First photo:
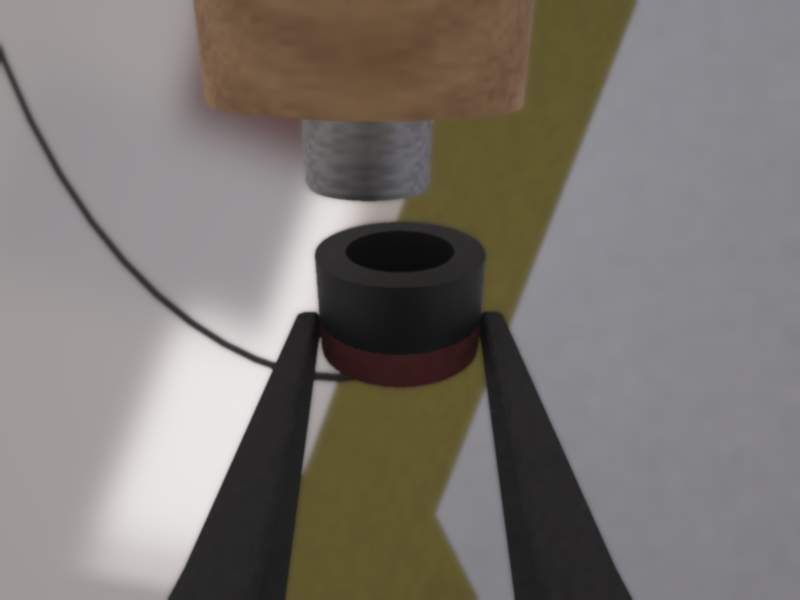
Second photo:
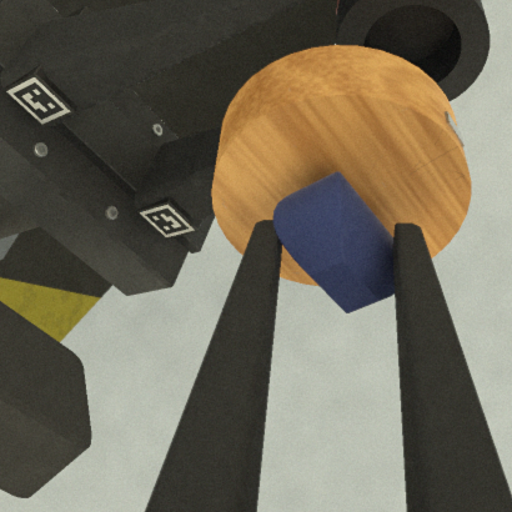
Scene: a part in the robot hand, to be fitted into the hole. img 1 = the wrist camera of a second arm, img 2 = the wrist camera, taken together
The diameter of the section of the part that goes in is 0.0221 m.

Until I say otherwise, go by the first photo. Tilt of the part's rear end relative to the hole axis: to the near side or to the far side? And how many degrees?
2.3 deg to the far side
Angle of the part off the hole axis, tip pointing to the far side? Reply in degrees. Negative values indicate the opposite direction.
-2.3
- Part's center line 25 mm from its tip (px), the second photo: (340,180)
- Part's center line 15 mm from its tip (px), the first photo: (367,97)
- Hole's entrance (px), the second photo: (412,49)
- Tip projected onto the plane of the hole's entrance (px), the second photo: (338,65)
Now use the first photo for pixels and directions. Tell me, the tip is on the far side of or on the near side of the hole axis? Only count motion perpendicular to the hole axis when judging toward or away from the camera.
Near side
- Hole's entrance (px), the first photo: (399,249)
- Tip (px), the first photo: (367,186)
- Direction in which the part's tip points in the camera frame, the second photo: [0.00, -0.66, 0.75]
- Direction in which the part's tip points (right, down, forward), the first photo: [-0.02, 0.90, 0.43]
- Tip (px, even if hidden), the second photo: (336,111)
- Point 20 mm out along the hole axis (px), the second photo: (417,95)
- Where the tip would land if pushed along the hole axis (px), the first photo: (370,285)
